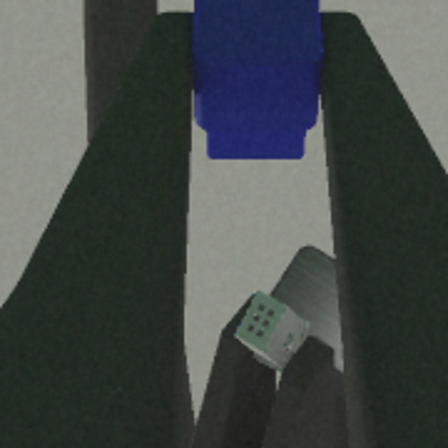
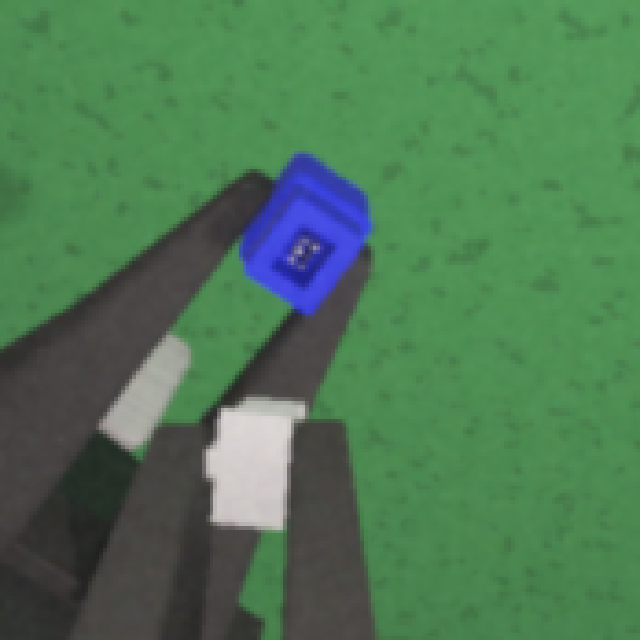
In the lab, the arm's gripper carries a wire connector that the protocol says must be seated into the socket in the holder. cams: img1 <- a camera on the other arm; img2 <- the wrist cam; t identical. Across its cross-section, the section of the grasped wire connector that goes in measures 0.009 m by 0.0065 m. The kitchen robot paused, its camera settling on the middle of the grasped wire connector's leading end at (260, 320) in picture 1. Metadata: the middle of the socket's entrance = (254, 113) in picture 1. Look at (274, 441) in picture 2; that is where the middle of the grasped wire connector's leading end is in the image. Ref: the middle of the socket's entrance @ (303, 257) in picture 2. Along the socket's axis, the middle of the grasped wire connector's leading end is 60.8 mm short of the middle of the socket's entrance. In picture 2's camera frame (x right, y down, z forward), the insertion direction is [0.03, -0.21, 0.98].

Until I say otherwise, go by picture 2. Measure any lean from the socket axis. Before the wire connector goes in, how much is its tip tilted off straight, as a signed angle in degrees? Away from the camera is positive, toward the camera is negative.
+20°
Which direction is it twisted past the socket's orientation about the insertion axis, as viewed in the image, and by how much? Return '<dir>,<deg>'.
counterclockwise,32
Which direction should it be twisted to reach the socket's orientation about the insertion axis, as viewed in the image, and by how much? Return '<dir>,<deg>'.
clockwise,32
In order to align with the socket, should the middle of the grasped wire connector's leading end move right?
Yes
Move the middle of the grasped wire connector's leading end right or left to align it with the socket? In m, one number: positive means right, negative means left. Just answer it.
+0.0019
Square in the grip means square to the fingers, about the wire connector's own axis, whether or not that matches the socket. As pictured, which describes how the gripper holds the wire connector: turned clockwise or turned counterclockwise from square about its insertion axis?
It's held turned clockwise from square.
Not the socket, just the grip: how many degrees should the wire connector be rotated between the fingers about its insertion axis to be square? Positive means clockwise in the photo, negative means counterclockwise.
-6°
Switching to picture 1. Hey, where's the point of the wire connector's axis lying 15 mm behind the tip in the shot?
(280, 338)
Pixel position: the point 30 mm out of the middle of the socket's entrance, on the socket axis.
(252, 224)
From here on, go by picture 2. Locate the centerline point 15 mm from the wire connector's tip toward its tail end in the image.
(255, 464)
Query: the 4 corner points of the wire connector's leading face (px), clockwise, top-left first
(249, 397), (305, 402), (300, 485), (242, 479)
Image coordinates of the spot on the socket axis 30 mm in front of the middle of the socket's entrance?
(298, 332)
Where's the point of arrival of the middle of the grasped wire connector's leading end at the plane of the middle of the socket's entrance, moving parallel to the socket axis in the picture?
(292, 254)
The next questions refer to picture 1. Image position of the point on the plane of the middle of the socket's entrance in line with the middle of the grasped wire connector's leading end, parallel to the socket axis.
(267, 117)
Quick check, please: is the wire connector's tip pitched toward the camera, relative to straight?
Yes
